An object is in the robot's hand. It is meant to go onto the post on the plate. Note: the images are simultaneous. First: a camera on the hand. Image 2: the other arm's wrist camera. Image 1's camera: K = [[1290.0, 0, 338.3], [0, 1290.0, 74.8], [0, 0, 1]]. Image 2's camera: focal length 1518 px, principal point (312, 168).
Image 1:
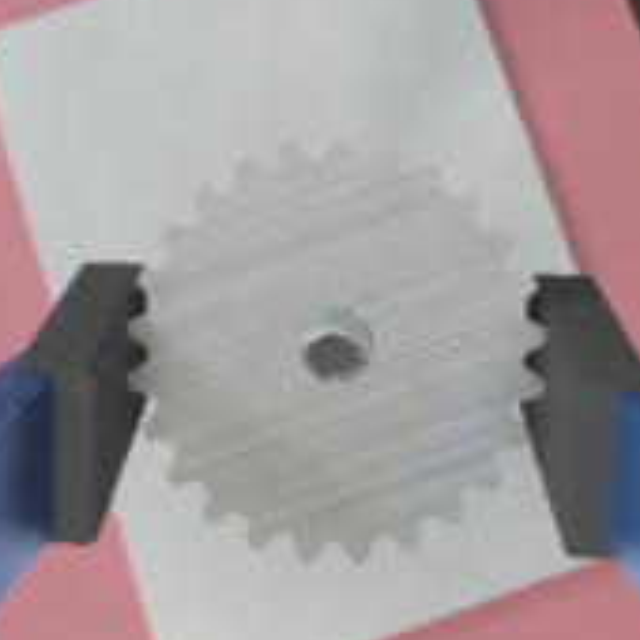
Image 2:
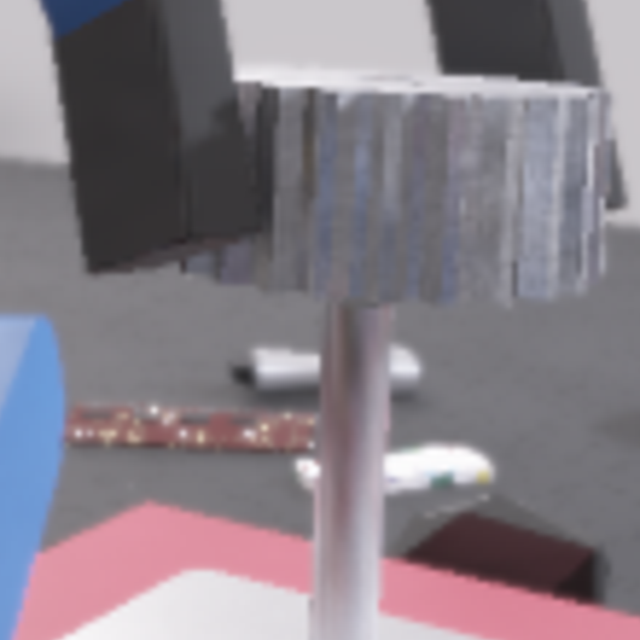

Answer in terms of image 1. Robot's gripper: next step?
Move the object 0.003 m down in the image. Then slide it straight on.
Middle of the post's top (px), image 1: (332, 364)
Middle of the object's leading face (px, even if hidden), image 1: (335, 340)
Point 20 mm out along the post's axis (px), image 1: (333, 371)
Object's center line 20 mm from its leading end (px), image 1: (336, 345)
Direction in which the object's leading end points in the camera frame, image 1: [-0.01, 0.18, 0.98]
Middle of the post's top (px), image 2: (359, 300)
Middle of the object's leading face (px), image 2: (379, 261)
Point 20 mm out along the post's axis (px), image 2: (368, 127)
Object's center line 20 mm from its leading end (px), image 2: (388, 84)
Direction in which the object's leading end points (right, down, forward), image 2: [-0.05, 0.99, 0.11]
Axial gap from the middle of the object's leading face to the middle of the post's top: 0.005 m
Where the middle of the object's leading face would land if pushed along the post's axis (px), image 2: (377, 305)
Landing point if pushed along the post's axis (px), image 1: (335, 339)

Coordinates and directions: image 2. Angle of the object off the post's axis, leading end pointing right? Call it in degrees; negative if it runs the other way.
0

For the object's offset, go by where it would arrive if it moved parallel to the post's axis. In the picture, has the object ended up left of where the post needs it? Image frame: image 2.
No

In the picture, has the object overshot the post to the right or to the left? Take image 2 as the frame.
It has overshot to the right.
